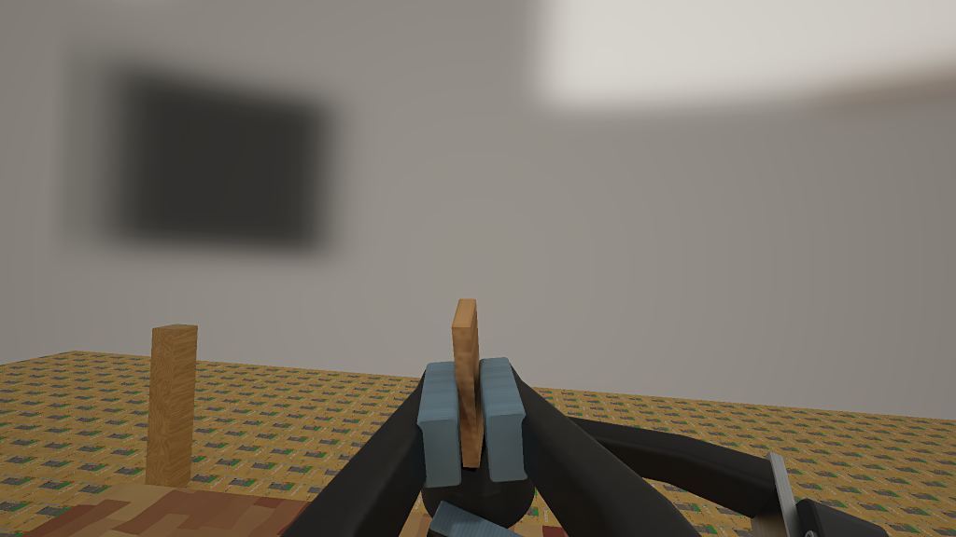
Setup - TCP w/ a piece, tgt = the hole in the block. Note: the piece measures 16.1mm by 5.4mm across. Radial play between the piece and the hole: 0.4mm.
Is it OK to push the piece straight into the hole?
No. Turn the piece 13.2° clockwise, as seen from its tail end. Then slide it straight in.
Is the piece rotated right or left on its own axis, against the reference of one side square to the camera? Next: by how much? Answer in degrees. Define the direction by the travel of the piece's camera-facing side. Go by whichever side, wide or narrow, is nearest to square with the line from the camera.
9.2° left
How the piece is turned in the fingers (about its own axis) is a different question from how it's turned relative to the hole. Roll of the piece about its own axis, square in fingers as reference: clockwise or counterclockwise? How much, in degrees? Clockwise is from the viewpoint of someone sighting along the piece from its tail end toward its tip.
9.3° clockwise
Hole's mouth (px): (474, 451)
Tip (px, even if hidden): (473, 450)
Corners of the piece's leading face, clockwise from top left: (470, 434), (481, 434), (477, 467), (465, 467)
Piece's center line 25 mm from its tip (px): (469, 393)
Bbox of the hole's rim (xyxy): [457, 432, 490, 472]
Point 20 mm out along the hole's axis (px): (471, 406)
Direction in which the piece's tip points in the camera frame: [0.05, 0.90, 0.43]
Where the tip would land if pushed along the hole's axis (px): (474, 451)
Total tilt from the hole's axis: 0.3°
